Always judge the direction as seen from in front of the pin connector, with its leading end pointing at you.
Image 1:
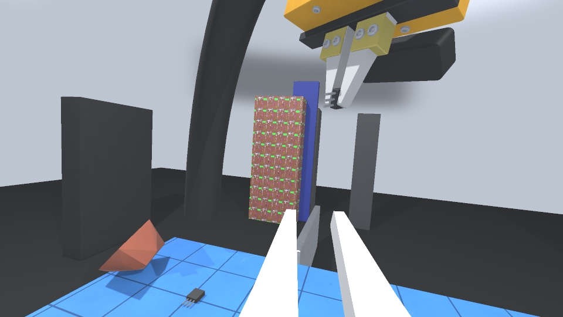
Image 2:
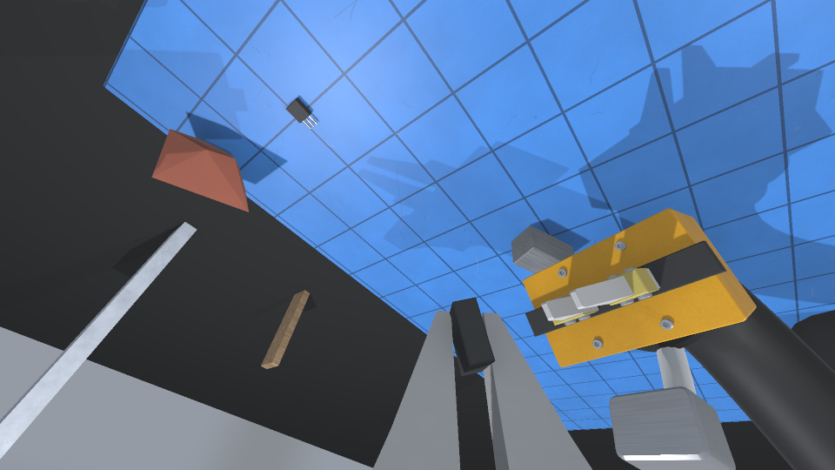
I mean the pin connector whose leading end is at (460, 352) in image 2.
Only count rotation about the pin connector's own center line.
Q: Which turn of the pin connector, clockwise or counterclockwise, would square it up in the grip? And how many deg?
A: Counterclockwise, 14°
